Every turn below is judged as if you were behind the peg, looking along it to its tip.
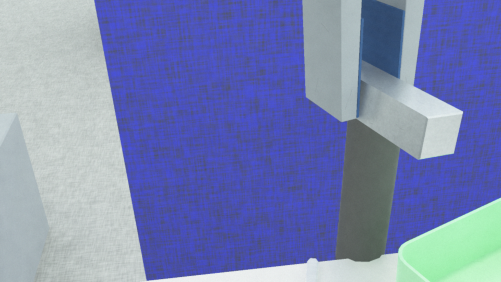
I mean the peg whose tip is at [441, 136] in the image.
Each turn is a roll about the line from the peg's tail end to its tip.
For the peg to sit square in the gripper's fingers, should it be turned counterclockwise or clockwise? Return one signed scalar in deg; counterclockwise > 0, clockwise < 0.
-6

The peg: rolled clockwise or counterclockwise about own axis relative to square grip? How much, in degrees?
Counterclockwise, 6°
